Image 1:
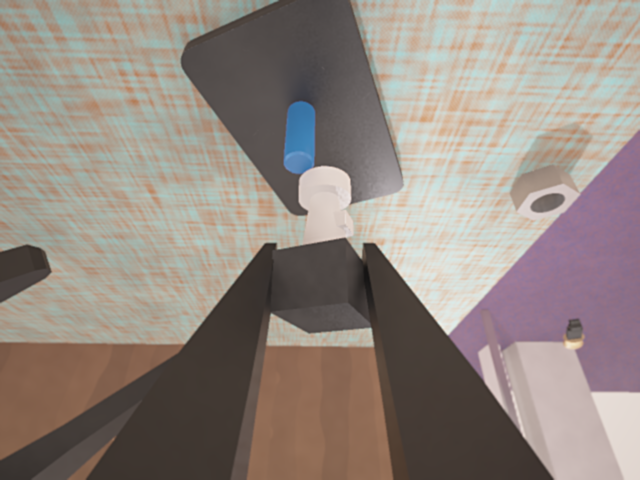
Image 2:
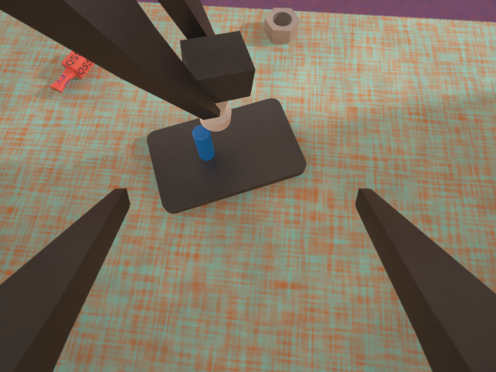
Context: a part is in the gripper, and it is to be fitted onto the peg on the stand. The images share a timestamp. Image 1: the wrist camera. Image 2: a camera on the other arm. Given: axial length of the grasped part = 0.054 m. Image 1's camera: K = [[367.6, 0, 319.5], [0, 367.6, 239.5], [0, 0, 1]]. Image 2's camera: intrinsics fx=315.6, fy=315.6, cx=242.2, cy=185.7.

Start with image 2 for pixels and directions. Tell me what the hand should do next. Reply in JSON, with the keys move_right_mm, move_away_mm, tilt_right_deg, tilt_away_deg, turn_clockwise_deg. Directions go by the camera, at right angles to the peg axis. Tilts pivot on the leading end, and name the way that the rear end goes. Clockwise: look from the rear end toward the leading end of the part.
{"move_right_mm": -10.5, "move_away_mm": -6.9, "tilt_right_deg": -6, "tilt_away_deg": 2, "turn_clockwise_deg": 0}
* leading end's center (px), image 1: (324, 182)
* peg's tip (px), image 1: (298, 164)
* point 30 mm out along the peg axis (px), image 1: (295, 230)
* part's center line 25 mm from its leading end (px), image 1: (325, 239)
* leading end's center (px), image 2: (215, 118)
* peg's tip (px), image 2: (201, 131)
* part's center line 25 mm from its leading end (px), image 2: (216, 93)
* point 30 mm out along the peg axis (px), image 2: (193, 102)
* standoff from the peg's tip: 0.0013 m
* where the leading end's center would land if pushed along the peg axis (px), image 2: (215, 119)
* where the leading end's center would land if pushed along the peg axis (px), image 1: (324, 179)
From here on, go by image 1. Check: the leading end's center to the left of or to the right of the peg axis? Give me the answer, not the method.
right
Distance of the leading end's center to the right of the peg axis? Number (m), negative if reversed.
0.0099
